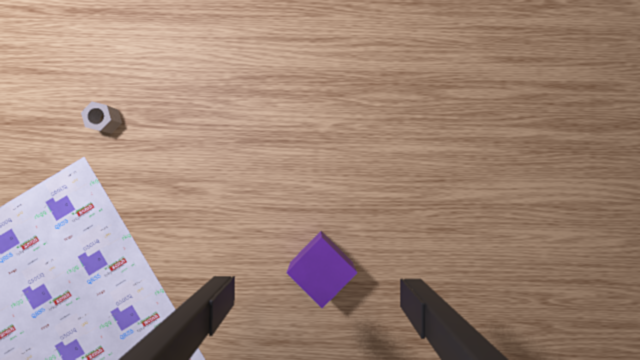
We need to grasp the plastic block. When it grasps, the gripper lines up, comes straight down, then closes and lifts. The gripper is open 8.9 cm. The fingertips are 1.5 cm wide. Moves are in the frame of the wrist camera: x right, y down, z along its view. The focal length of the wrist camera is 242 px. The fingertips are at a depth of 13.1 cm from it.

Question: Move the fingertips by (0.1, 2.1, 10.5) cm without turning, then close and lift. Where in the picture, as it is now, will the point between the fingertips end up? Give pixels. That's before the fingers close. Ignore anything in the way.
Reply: (319, 262)

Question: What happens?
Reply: It's held firmly, and lifts cleanly.

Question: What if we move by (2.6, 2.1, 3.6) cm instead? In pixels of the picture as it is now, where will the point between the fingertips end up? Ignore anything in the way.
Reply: (356, 297)

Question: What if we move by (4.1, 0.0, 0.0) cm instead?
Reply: (394, 291)

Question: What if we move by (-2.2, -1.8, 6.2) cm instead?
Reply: (291, 233)

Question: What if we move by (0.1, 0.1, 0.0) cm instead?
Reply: (319, 292)

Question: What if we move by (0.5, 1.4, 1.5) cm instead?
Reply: (326, 303)

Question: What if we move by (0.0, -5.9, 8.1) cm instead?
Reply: (318, 180)

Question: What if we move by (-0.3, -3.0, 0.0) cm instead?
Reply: (311, 236)
